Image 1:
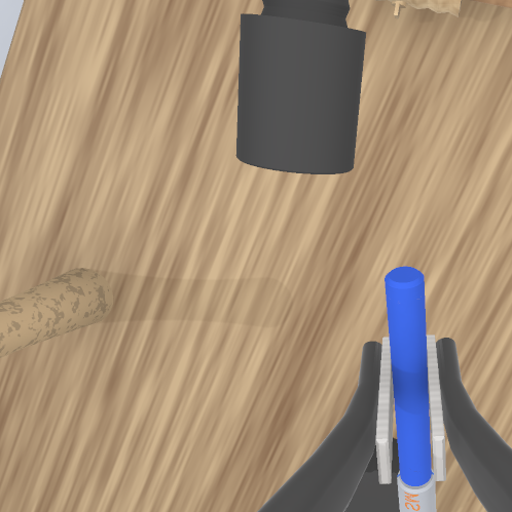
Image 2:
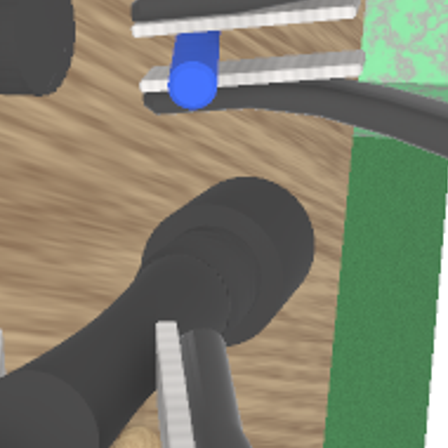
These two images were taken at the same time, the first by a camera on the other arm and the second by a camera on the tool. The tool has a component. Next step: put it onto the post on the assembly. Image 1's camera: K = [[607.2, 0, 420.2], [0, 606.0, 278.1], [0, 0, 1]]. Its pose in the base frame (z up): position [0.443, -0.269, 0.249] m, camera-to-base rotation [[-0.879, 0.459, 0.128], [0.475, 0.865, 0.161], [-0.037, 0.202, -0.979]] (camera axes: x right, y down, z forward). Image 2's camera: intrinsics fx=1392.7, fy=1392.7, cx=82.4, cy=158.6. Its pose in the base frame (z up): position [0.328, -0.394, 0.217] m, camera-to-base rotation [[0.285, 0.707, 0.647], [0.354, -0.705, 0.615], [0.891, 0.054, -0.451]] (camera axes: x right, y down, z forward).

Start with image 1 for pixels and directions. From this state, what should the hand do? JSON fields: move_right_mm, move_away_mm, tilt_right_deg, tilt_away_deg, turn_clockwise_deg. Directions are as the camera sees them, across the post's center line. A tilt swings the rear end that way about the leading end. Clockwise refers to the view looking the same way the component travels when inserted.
{"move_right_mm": 16.3, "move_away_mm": 4.8, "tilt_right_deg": -11, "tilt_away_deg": -12, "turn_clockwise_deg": 0}
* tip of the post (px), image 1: (404, 274)
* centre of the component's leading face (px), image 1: (295, 163)
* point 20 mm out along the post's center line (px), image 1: (398, 174)
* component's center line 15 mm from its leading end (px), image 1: (302, 62)
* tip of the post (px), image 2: (192, 86)
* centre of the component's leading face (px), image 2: (249, 241)
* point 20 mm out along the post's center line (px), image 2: (188, 124)
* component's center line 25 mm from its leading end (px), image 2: (200, 285)
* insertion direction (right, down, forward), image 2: [0.10, -0.31, 0.95]
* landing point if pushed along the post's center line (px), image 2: (247, 180)
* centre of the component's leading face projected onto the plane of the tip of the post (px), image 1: (316, 297)
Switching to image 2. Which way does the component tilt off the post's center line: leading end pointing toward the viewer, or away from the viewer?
away
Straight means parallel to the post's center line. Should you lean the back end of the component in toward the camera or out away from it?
away
